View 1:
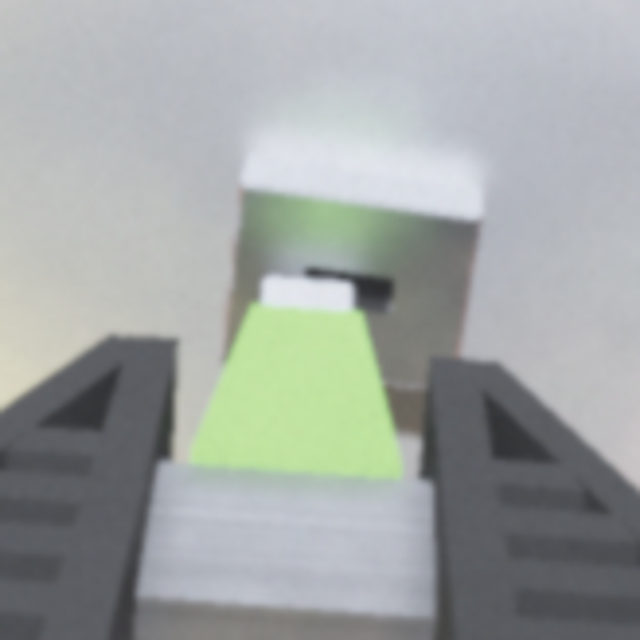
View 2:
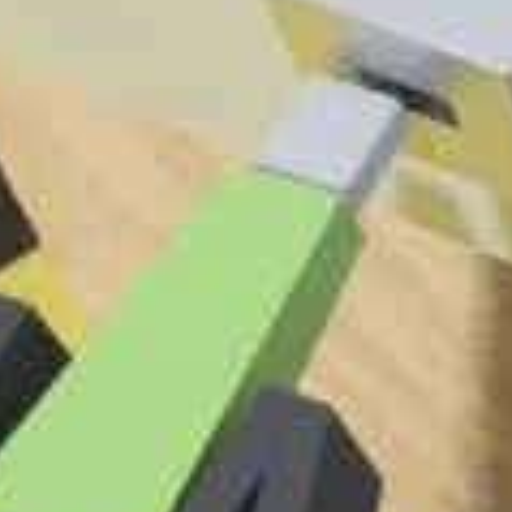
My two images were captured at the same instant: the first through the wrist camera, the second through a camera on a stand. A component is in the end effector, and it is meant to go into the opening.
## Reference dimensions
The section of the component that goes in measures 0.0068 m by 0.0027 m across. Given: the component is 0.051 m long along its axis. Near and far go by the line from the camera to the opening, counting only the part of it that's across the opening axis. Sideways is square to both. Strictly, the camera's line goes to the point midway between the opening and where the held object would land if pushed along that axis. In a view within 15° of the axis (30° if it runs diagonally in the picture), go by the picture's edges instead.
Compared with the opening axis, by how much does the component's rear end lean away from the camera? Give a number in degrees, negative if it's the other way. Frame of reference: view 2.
2
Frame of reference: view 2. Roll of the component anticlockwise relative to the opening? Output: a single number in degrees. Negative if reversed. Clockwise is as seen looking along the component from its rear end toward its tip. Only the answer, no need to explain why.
3
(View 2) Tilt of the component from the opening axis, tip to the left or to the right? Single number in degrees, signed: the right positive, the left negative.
-5
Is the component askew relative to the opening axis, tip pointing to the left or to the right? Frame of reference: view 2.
Left
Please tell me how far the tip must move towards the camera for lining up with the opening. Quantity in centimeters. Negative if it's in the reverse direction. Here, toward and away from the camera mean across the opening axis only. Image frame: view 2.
0.22
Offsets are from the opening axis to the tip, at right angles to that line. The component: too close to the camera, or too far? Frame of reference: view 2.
Too far
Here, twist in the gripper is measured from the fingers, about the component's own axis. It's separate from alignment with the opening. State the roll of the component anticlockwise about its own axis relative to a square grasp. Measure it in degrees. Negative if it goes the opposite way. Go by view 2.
0
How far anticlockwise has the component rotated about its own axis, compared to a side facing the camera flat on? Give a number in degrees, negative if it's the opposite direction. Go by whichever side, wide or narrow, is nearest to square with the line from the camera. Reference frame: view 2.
36
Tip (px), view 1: (307,295)
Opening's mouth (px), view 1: (348,290)
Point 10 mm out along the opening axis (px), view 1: (342,330)
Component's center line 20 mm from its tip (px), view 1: (300,404)
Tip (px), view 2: (363,98)
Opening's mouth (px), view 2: (409,98)
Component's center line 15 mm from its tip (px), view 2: (241,293)
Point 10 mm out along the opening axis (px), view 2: (319,218)
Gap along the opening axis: 0.08 cm
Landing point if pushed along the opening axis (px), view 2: (370,88)
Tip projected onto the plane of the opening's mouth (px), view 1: (308,292)
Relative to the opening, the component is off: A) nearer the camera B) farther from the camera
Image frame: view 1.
B
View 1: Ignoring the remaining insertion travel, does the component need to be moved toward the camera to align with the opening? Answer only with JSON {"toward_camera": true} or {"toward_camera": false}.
{"toward_camera": true}
